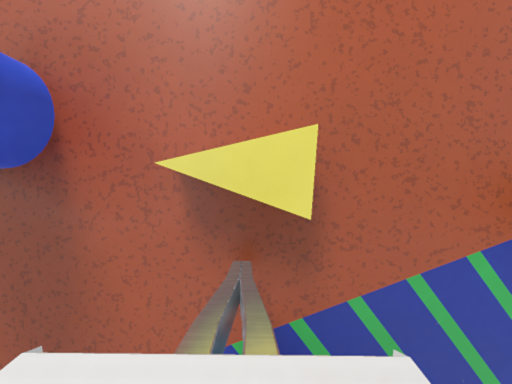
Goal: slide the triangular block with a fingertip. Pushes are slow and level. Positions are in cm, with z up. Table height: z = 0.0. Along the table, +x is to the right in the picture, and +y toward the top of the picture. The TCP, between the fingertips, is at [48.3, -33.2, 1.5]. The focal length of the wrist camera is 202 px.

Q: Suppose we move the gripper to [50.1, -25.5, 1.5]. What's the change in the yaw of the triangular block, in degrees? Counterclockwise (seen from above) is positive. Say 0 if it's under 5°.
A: 27

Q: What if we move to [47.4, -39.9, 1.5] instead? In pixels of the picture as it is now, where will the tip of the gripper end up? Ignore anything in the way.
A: [230, 365]

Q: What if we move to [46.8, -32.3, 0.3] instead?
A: [224, 253]

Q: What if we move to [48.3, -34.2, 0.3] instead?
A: [243, 277]

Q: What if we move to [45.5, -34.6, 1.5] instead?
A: [201, 291]

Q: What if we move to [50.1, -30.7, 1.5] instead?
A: [269, 236]
